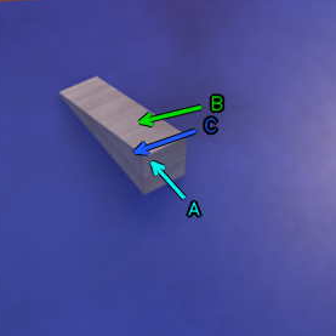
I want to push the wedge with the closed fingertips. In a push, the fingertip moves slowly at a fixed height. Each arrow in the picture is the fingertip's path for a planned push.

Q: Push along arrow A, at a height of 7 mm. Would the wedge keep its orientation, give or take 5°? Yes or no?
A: Yes
